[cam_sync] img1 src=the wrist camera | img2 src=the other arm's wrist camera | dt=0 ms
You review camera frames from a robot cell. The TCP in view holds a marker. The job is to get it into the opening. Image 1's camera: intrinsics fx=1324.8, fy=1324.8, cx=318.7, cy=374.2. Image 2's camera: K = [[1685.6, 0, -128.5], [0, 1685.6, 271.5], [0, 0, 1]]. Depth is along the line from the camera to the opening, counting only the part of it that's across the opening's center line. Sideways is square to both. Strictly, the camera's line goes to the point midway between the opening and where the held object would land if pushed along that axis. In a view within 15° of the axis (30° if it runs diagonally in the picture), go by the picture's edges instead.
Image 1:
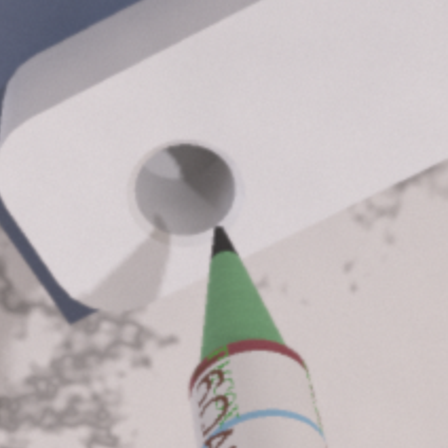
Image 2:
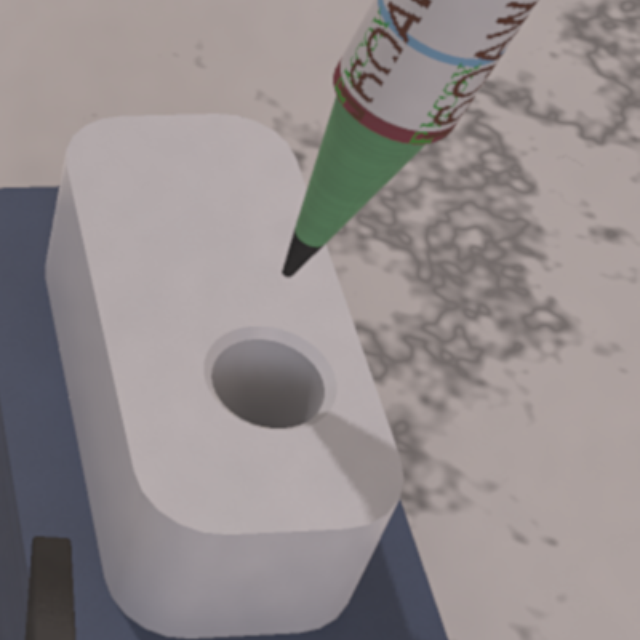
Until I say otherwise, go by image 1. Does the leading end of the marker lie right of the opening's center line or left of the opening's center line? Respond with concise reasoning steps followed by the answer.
Leading end at (219, 229), opening at (186, 194)
Gap along the axis ≈ 19.7 mm
Pushed straight in, it lands at (209, 179)
Its miss has a component of 25.7 px right
Scale that way ≈ 5.57 px/mm
Offset = 25.7 / 5.57 = 4.6 mm
So: right
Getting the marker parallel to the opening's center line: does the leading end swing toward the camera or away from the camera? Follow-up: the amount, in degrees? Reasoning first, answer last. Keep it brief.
If it were straight, the marker would be seen about 27° from end-on
It's seen about 36° from end-on
Its tail end leans 36 - 27 = 9° away from the camera, so its leading end points toward the camera
So: away, 9°
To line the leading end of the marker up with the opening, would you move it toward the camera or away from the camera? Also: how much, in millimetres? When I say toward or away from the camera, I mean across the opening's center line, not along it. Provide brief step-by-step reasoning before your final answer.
Image 1: leading end at (219, 229), opening at (186, 194)
Image 2: leading end at (287, 273), opening at (270, 377)
Let g be the gap along the axis, d the offset away from image 1's camera, and s the offset to the right in image 1
s ≈ 4.6 mm
In image 1 it looks 6.6 mm out along the axis: 0.43 g + 0.9 d - 0.02 s = 6.6
In image 2 it looks 16.0 mm out along the axis: 0.65 g + 0.12 d + 0.75 s = 16.0
Solving: g = 19.7 mm, d = -2.0 mm
So: away, 2.0 mm
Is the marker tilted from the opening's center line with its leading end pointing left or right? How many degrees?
0°
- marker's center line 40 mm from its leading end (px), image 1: (250, 391)
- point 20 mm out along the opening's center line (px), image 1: (193, 246)
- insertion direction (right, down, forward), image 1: [-0.15, -0.55, 0.82]
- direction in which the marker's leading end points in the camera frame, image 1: [-0.17, -0.67, 0.73]
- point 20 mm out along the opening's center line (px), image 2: (298, 296)
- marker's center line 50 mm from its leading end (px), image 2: (431, 36)
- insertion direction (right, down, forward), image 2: [-0.04, 0.66, 0.75]
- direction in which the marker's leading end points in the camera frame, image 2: [-0.19, 0.62, 0.76]
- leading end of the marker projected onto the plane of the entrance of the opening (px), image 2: (259, 352)
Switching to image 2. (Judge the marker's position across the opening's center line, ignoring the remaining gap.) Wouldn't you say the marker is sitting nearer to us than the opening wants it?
No
